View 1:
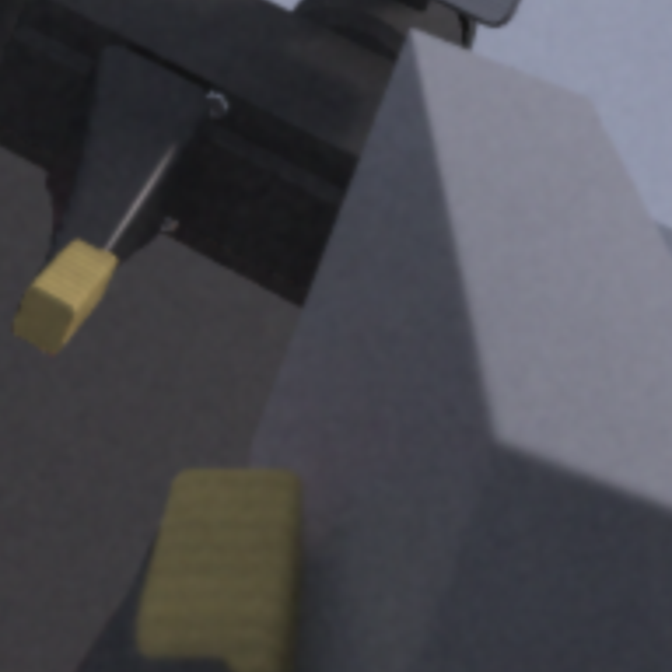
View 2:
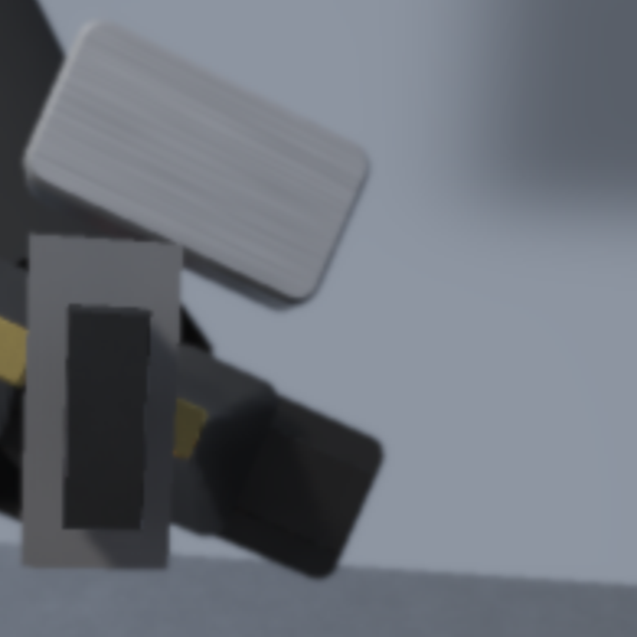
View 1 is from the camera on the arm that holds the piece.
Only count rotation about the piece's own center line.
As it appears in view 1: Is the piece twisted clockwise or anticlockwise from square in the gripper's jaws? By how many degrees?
clockwise, 21°
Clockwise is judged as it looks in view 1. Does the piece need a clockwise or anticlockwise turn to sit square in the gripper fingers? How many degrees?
anticlockwise, 21°
